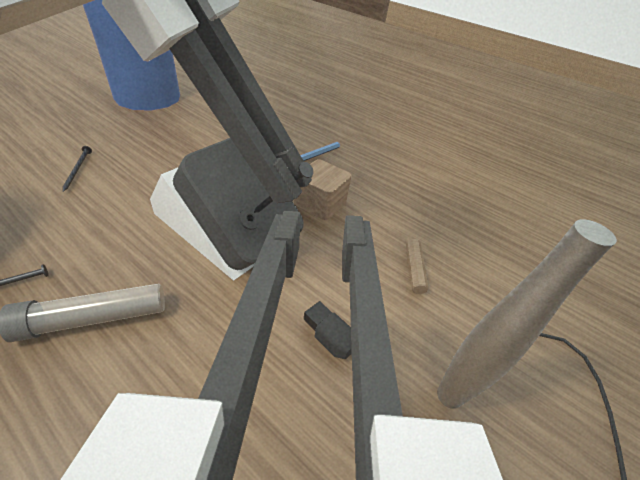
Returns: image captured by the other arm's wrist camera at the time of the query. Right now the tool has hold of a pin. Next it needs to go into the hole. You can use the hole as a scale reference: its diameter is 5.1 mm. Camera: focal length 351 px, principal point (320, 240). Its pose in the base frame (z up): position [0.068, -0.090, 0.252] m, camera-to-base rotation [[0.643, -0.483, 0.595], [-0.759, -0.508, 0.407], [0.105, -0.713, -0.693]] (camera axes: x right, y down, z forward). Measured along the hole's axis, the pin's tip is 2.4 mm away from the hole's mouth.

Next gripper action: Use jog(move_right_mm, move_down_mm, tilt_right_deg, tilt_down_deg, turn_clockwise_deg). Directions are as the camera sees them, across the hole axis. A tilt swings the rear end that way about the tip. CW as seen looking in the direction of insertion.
jog(-1.3, 3.4, -1, 1, 0)
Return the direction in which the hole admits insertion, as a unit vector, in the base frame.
[0.00, 0.61, -0.79]
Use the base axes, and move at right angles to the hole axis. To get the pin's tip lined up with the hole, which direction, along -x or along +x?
-x
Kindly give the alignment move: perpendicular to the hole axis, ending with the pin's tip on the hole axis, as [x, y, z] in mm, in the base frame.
[-3.2, -1.4, -1.1]
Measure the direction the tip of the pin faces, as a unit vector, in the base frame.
[-0.02, 0.60, -0.80]
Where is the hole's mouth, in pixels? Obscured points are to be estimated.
(250, 217)
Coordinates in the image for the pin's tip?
(254, 212)
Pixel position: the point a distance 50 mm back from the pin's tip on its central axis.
(290, 183)
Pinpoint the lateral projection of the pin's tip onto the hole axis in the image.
(252, 216)
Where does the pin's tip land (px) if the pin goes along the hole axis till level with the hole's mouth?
(252, 213)
